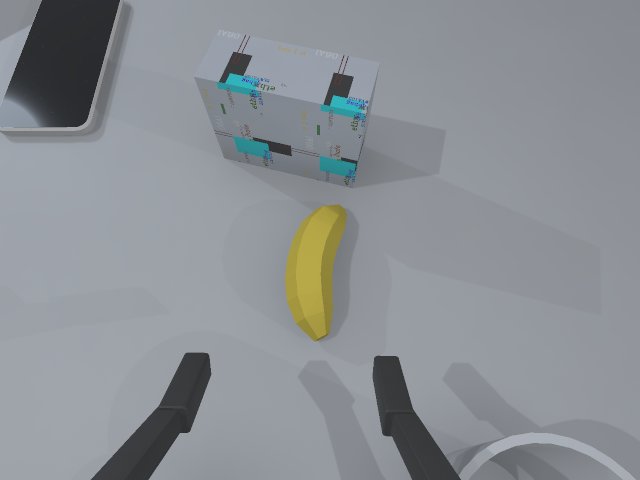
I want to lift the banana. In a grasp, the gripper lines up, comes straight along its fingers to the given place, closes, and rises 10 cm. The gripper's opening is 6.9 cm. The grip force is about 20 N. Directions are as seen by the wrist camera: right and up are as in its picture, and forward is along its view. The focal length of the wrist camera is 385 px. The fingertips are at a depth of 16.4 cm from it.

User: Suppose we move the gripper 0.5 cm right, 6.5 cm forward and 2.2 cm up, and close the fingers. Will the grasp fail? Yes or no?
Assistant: No
